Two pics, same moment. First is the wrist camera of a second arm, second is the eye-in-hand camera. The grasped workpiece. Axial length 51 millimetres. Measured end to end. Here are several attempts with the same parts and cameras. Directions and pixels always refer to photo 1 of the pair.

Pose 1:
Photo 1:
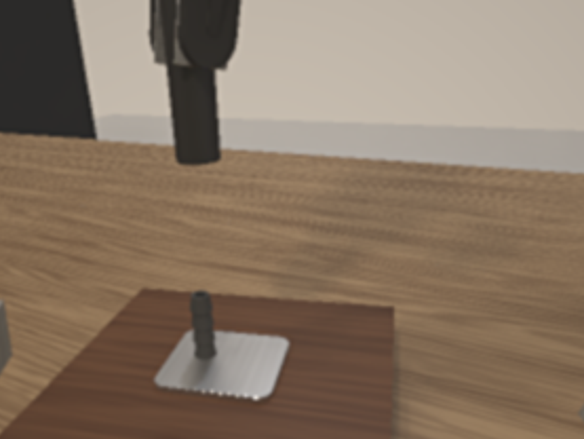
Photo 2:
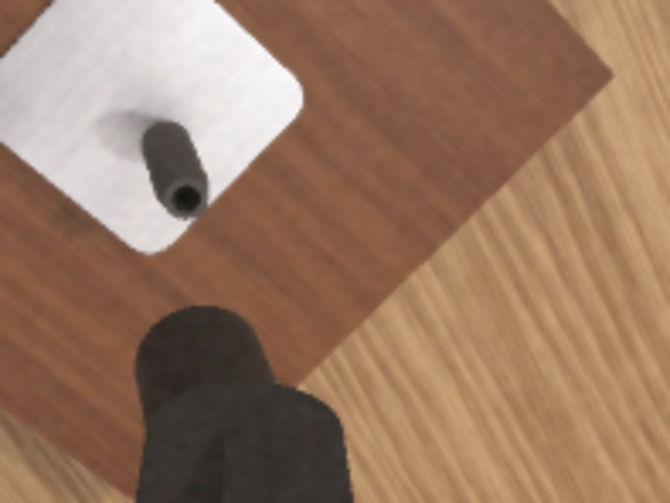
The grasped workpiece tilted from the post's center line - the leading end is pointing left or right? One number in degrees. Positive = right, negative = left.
0.0

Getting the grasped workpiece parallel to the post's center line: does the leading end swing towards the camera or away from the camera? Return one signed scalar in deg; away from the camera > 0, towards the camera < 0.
0.0

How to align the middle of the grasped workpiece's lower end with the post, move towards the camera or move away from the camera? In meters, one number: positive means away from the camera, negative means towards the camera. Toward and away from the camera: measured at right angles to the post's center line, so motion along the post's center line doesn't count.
-0.0036

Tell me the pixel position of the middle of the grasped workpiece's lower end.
[198, 160]

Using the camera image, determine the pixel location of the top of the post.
[200, 294]

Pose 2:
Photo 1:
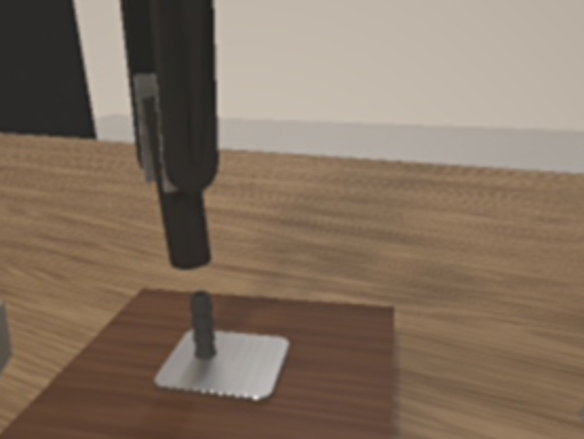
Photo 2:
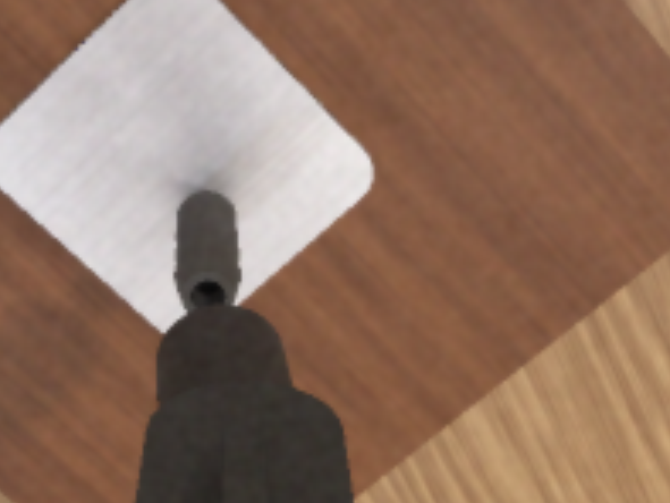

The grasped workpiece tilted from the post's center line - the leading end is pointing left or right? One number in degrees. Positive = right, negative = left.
2.7

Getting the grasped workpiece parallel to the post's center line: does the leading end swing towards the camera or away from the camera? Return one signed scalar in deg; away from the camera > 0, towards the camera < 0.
-1.3

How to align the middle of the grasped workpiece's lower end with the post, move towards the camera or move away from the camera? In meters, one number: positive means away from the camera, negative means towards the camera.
-0.0014

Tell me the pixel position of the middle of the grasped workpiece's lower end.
[190, 261]

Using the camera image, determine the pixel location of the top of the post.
[200, 294]

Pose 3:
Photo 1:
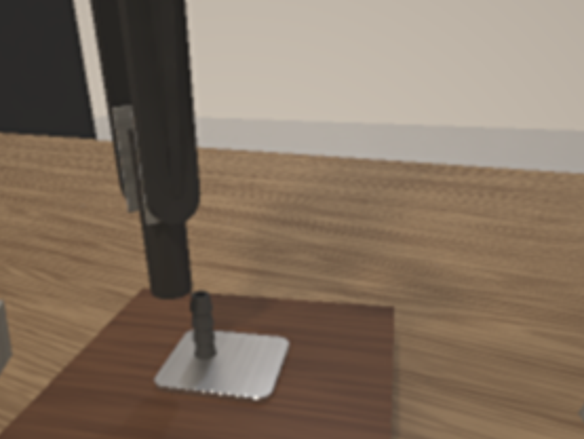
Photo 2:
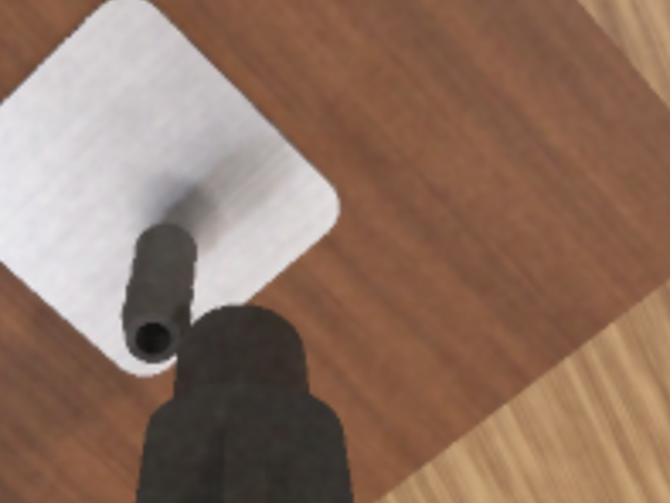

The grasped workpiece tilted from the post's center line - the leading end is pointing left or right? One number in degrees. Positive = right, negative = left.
0.0

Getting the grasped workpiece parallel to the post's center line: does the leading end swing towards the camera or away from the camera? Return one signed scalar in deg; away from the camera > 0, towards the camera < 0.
0.0

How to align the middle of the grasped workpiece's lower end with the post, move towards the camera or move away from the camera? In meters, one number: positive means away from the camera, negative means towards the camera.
0.0036

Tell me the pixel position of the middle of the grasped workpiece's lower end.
[171, 290]

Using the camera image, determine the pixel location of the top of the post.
[200, 294]

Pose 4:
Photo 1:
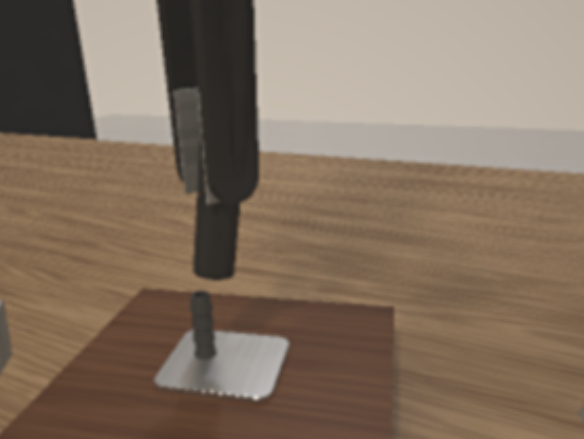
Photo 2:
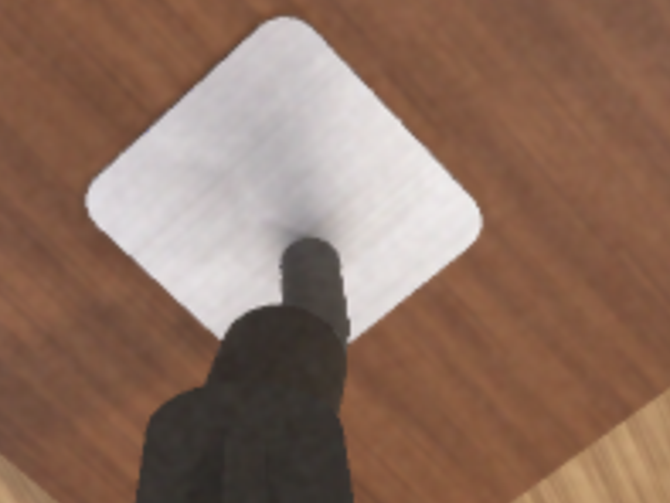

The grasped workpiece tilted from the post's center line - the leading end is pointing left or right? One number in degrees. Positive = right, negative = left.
-8.3

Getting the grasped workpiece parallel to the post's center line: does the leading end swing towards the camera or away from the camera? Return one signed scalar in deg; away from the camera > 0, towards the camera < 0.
4.2

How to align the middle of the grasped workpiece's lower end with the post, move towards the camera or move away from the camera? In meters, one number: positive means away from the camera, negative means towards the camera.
0.0007

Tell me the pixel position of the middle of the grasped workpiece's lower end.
[213, 273]

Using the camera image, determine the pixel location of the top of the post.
[200, 294]
